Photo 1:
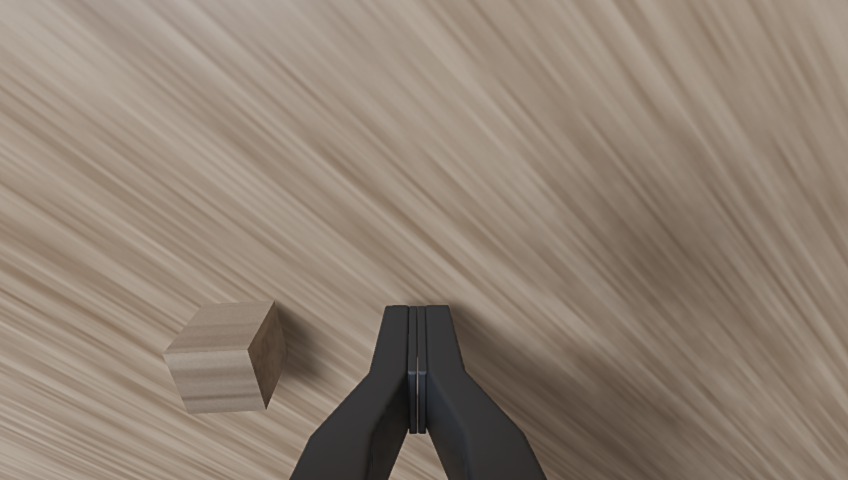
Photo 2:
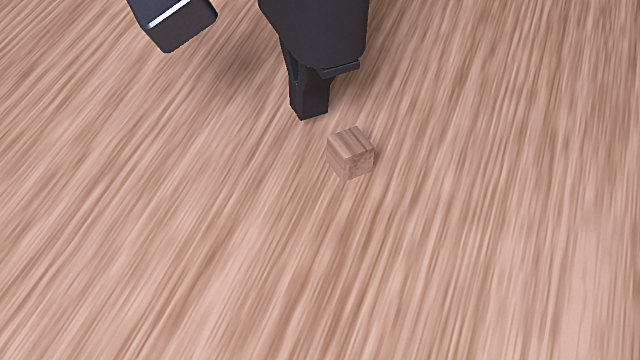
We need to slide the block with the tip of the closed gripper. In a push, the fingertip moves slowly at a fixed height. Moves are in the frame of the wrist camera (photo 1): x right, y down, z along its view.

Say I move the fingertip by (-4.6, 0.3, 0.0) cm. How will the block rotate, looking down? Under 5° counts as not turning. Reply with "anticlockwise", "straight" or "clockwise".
straight

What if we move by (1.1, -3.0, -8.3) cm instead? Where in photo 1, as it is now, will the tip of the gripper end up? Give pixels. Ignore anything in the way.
(527, 220)
